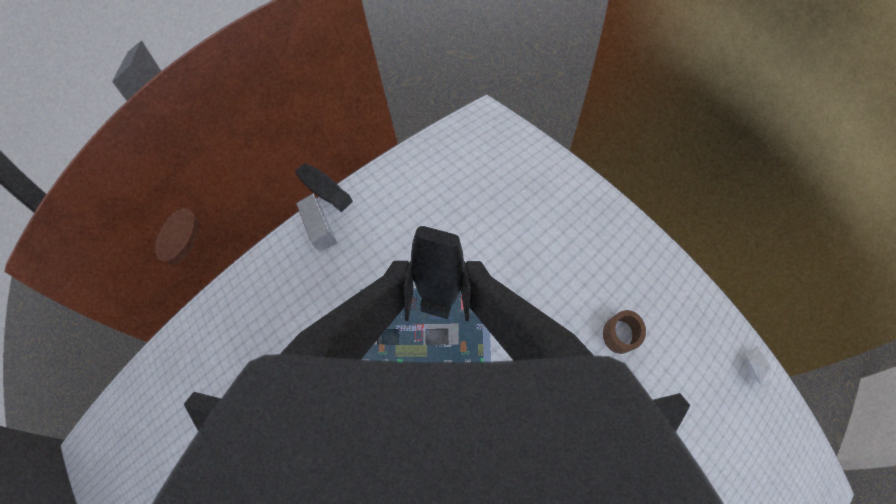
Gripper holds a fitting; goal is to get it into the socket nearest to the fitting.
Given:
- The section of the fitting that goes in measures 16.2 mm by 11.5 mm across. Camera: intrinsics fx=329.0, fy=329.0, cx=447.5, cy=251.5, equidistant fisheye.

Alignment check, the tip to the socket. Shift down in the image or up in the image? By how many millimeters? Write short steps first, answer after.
Tip at x=437, y=306, socket at x=437, y=336
Gap along the axis ≈ 46.4 mm
Pushed straight in, it lands at x=443, y=325
Its miss has a component of 10.8 px up in the image
Scale that way ≈ 1.37 px/mm
Offset = 10.8 / 1.37 = 7.9 mm
=> down, 7.9 mm
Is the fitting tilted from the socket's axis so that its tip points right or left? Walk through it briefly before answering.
Tip at x=437, y=306
50 mm back along its center line: x=437, y=273
If it were straight, that would be at x=425, y=273
The difference has a component of 11.5 px right
At about 2.27 px/mm, that's 11.5 / 2.27 = 5.1 mm
Its rear end leans asin(5.1 / 50) = 6° that way, so its tip points left
=> left
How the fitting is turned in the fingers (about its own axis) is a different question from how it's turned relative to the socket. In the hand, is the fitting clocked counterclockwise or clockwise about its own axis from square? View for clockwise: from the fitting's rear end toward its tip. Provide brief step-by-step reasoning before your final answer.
Across its tip, its midline runs from x=424, y=303 to x=449, y=310
Square in the fingers, that would run from x=423, y=306 to x=450, y=306
So it's rolled about 16° clockwise
=> clockwise
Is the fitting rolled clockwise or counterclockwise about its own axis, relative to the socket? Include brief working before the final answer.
Across its tip, its midline runs from x=424, y=303 to x=449, y=310
Matched to the socket, that would run from x=423, y=306 to x=450, y=306
So it's rolled about 16° clockwise
=> clockwise
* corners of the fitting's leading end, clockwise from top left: x=427, y=294, x=452, y=301, x=447, y=319, x=421, y=311
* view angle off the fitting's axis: 17°
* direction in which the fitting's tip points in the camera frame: [-0.03, 0.45, 0.89]
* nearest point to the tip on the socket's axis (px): x=428, y=320
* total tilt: 6°
